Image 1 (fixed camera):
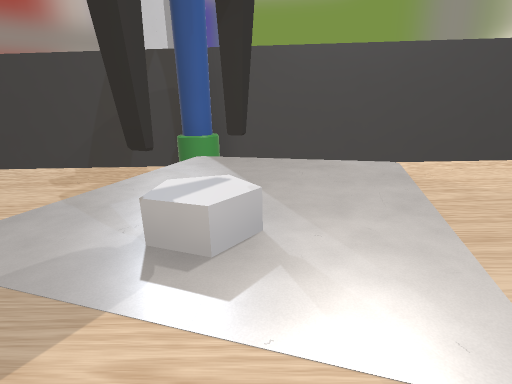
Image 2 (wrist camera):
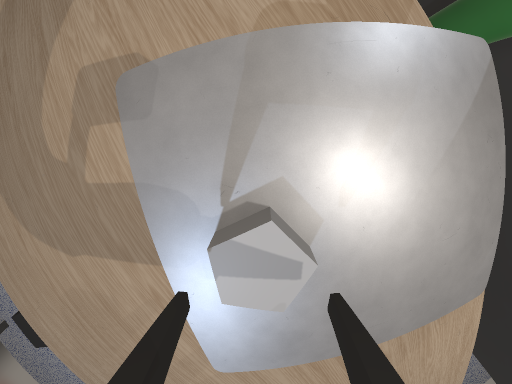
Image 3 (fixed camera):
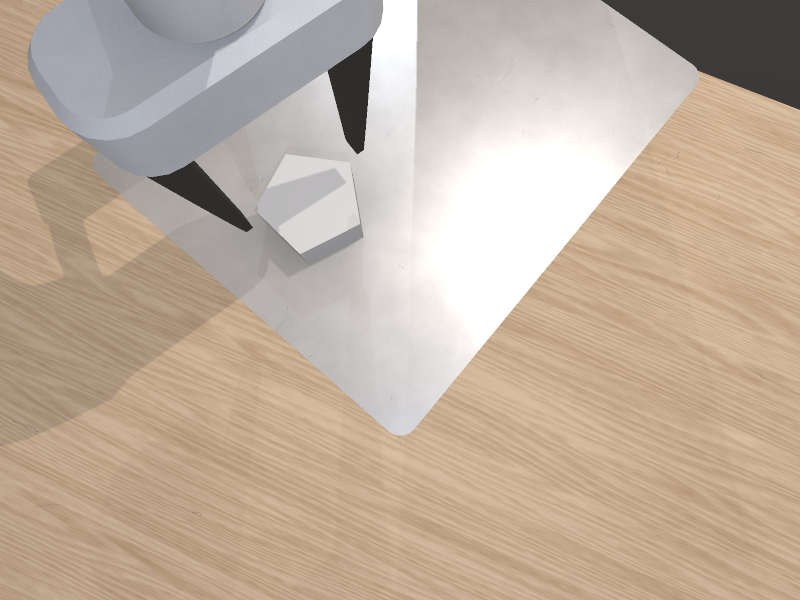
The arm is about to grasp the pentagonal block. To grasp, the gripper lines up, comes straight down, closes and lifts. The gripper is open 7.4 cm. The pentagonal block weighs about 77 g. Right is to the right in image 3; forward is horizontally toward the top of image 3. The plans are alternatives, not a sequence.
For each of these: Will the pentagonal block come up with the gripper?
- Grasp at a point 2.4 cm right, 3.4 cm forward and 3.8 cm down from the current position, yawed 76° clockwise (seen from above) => No.
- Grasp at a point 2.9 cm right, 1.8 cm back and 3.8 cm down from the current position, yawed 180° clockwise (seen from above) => No.
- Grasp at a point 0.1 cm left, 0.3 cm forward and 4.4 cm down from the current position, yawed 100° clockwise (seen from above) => Yes.
